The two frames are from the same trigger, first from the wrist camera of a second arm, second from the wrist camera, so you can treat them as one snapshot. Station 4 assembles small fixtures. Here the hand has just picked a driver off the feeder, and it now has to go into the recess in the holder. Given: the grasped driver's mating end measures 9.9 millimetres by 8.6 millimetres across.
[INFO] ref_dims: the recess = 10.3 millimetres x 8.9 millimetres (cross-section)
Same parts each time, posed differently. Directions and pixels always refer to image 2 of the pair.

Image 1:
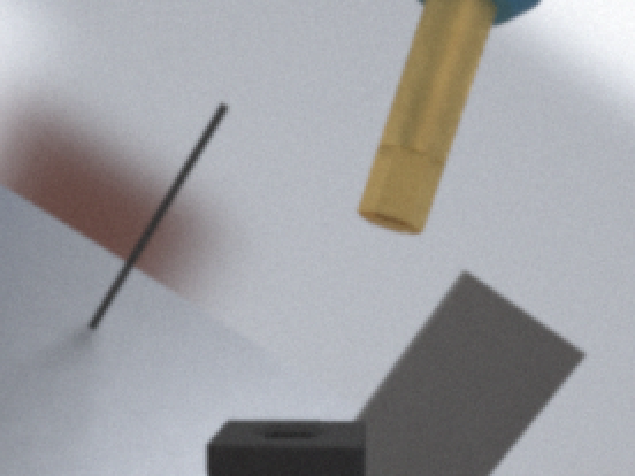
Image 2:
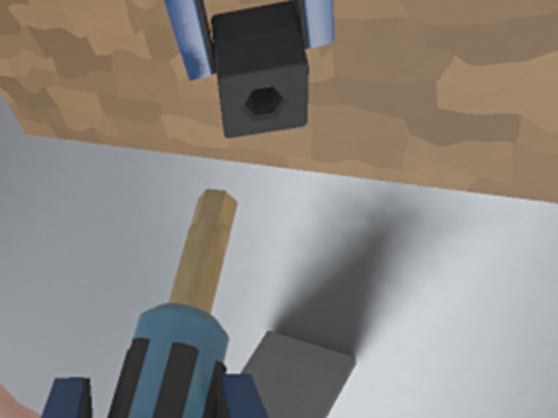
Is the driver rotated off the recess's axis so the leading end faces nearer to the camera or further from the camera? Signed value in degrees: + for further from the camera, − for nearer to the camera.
-5.3
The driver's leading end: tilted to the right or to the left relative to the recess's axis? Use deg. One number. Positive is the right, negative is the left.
17.6
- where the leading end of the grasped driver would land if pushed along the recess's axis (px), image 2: [210, 110]

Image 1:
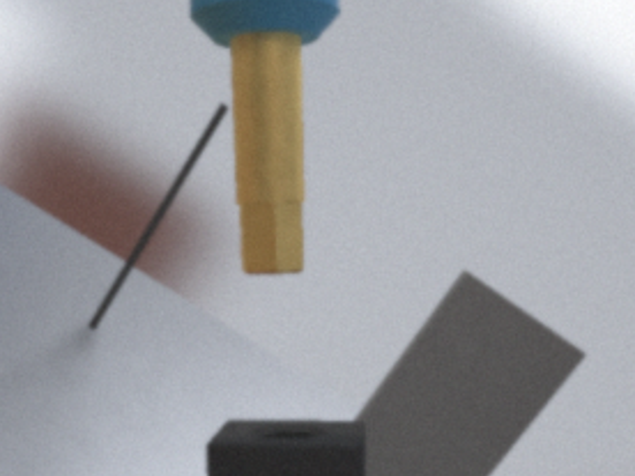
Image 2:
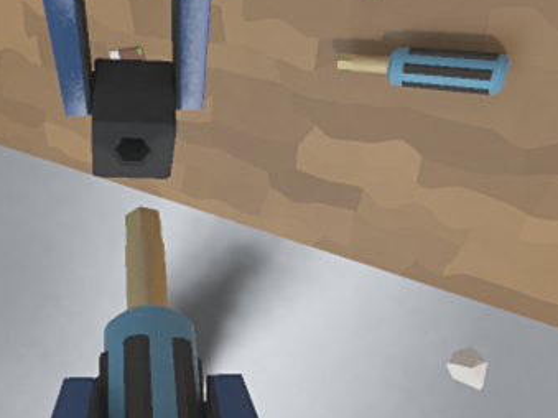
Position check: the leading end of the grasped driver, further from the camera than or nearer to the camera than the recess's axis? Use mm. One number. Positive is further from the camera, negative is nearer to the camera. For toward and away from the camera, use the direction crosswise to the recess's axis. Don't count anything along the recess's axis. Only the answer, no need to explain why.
-1
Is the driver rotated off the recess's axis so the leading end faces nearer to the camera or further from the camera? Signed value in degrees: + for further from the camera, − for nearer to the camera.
2.1
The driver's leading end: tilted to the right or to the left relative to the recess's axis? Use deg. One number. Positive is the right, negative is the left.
-1.3
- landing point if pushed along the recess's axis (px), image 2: [142, 150]

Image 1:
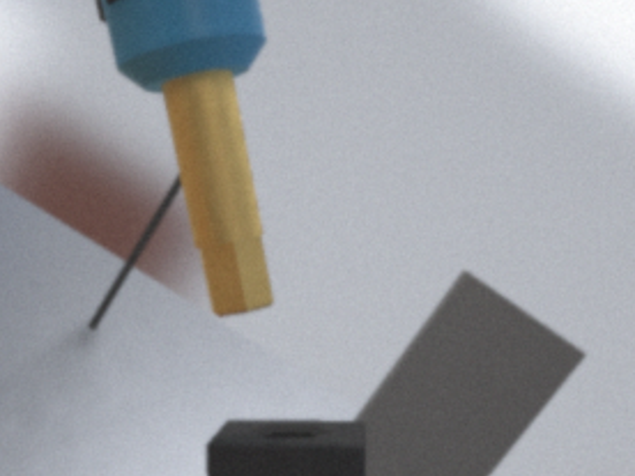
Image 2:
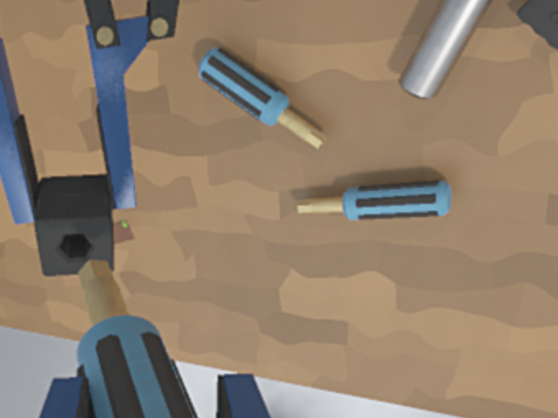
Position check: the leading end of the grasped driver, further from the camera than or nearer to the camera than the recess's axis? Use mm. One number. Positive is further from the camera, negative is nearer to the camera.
-5
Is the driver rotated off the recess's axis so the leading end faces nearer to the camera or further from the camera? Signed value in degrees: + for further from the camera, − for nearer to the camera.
5.5
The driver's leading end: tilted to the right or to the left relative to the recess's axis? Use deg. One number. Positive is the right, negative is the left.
-9.8
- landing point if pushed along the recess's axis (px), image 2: [95, 235]

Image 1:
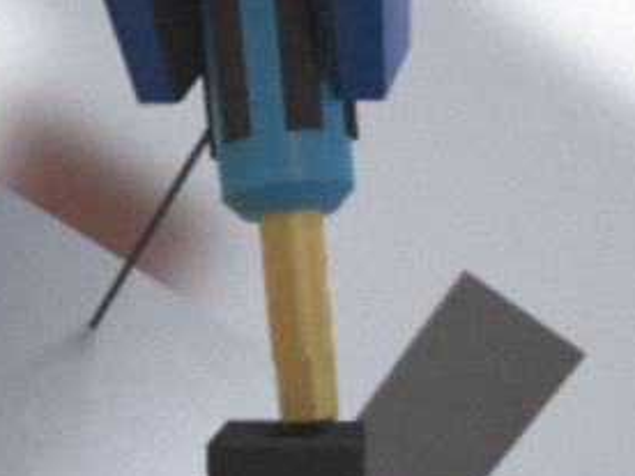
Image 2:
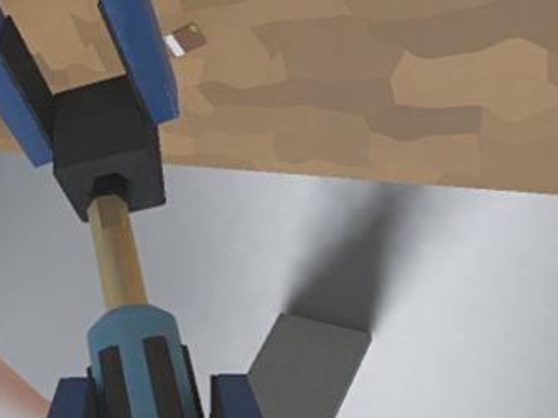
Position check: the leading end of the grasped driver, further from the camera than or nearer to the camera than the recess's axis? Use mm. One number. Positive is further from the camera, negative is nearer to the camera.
5
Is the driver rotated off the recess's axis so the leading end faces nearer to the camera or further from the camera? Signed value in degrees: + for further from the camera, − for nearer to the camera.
-3.0
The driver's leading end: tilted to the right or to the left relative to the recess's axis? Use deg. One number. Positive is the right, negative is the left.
-7.0
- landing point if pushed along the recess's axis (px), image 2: [106, 202]

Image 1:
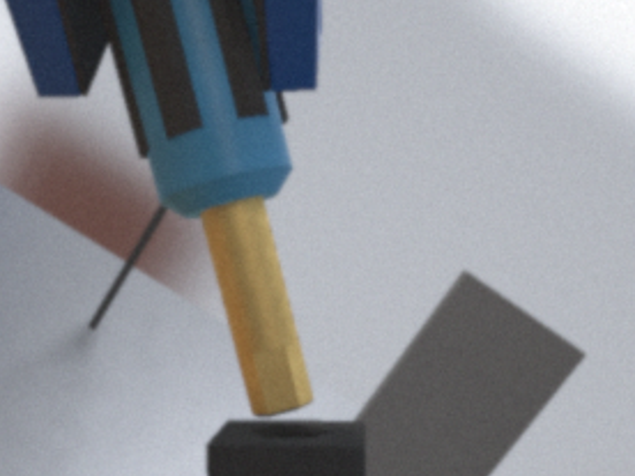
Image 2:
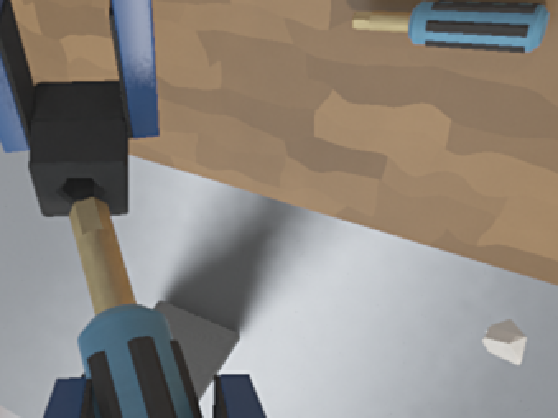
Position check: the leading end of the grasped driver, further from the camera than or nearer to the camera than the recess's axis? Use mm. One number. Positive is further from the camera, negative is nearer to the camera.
3
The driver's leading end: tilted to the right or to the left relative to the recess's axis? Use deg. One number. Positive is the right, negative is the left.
-14.2
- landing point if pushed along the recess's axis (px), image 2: [87, 199]

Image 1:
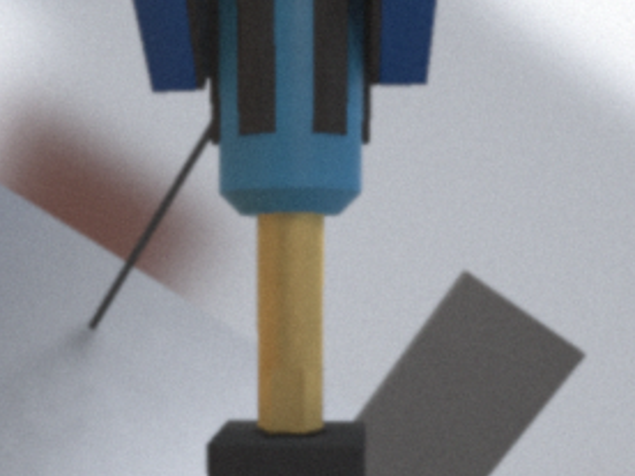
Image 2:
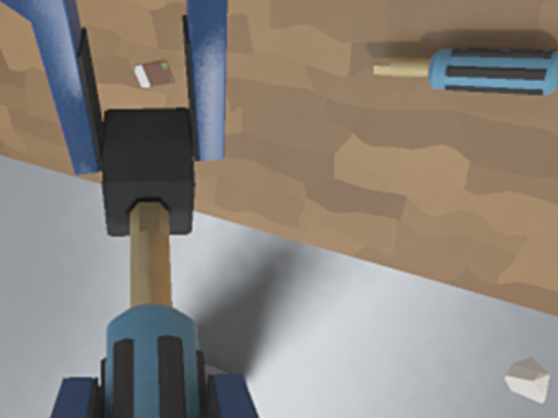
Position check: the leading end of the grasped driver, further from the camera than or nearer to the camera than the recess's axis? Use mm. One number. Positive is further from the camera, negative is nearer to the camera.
0
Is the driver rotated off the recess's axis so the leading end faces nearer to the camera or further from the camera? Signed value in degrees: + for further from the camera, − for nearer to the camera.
0.0
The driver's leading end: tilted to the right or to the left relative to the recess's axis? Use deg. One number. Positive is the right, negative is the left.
0.0
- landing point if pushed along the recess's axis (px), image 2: [149, 211]
